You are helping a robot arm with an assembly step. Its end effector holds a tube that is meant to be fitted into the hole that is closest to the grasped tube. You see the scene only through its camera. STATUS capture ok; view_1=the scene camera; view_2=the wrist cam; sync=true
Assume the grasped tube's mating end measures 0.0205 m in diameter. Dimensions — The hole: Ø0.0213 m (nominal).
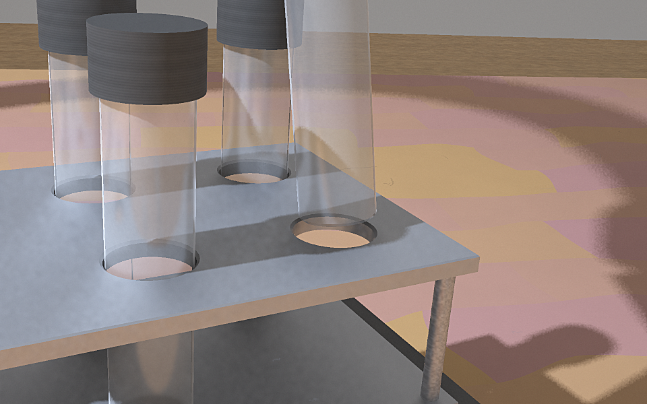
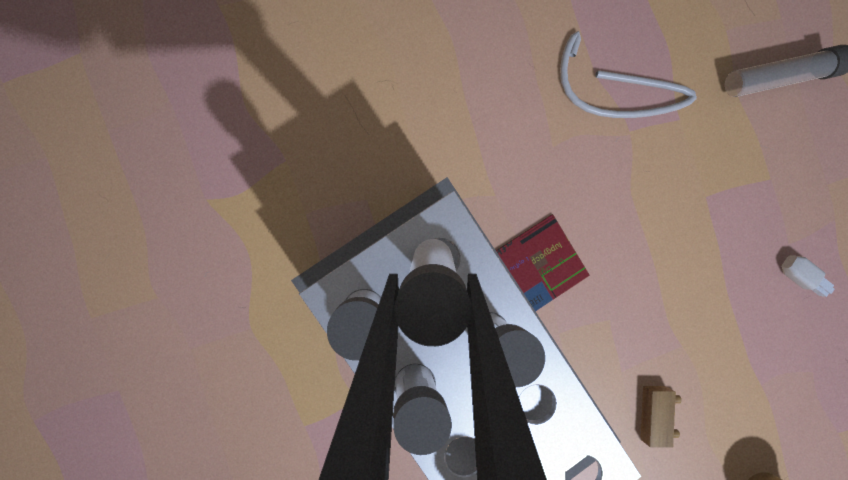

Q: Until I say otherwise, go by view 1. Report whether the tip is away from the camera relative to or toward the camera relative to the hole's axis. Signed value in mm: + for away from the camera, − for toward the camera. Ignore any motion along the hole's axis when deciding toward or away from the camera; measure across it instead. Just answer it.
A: +3.9
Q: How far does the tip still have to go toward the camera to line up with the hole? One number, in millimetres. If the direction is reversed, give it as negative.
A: +3.9
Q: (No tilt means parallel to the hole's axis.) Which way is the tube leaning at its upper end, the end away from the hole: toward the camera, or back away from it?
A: Back away from it
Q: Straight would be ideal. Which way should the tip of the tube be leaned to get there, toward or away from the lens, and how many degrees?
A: Away from the lens, 6.1°
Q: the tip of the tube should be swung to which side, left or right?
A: left
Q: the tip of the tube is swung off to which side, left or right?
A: right
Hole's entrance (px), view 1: [333, 229]
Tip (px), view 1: [337, 216]
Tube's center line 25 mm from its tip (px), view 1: [332, 122]
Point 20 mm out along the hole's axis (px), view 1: [339, 156]
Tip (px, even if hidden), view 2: [432, 257]
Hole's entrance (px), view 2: [439, 258]
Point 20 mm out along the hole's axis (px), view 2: [444, 260]
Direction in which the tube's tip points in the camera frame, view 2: [0.00, -0.14, 0.99]
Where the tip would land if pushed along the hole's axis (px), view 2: [432, 257]
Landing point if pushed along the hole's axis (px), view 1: [337, 224]
